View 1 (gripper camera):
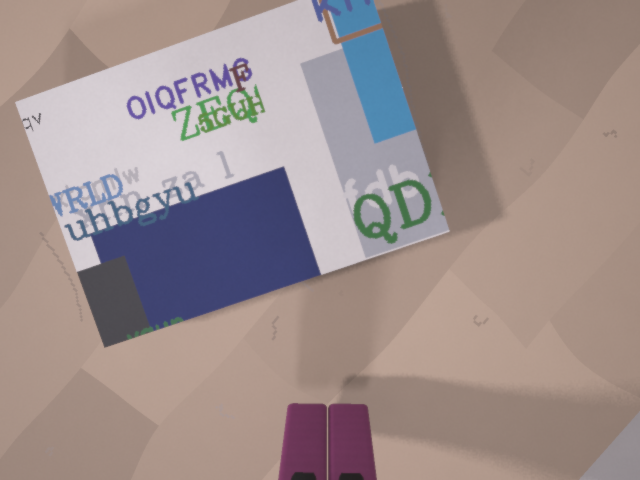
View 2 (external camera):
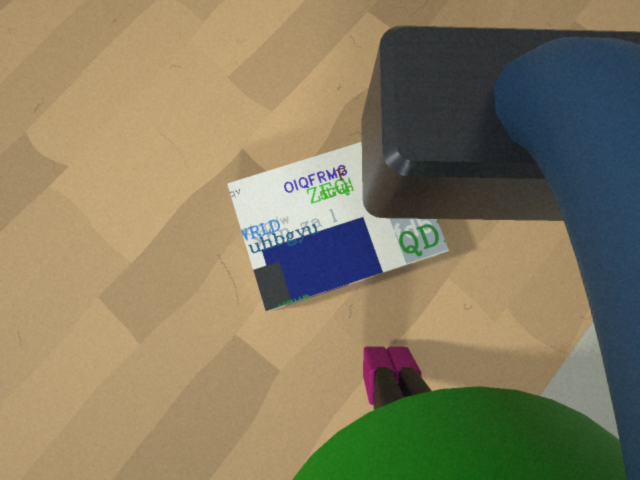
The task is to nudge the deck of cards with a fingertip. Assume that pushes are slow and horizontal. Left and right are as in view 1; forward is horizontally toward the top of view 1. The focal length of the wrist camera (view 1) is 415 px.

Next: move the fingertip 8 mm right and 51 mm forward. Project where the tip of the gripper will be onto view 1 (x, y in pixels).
(360, 217)

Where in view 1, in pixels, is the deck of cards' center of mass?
(239, 171)

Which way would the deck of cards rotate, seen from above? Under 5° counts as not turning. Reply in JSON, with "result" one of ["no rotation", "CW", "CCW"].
{"result": "CCW"}

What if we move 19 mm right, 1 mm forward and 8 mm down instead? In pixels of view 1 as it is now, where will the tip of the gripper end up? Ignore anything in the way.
(401, 406)
